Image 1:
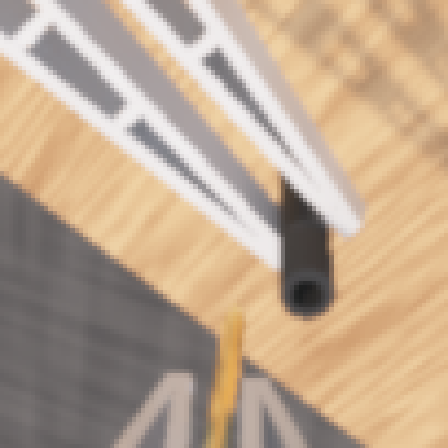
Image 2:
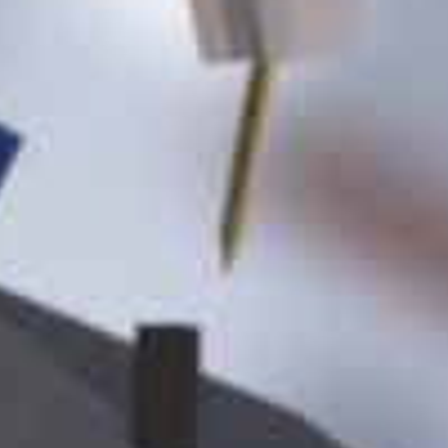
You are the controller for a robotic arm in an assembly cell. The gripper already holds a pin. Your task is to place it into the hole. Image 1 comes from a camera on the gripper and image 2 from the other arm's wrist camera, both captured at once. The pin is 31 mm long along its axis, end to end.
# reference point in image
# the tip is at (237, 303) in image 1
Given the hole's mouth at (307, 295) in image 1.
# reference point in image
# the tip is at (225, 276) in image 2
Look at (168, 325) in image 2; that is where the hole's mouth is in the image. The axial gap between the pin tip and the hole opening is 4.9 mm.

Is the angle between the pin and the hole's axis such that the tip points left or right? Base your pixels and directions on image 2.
Left
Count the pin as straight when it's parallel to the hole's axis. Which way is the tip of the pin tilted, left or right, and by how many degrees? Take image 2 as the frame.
Left, 8 degrees
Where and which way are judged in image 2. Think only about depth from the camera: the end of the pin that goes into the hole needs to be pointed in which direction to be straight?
Away from the camera
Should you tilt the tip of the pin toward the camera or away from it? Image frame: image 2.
away
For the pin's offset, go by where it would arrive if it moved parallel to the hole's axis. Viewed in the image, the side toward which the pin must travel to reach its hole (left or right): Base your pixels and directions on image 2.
Left
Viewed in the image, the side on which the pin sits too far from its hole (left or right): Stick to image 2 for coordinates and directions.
Right
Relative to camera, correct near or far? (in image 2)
Far
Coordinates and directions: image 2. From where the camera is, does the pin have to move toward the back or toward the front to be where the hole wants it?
back
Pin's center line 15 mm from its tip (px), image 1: (224, 388)
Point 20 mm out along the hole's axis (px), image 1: (311, 386)
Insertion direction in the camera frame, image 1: [0.08, -0.54, 0.84]
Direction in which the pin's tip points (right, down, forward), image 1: [0.13, -0.64, 0.76]
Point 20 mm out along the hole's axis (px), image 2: (179, 95)
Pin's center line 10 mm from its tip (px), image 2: (247, 158)
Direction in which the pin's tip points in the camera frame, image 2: [-0.17, 0.96, 0.20]
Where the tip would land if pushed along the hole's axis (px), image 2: (221, 334)
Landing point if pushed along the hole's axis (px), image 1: (237, 282)
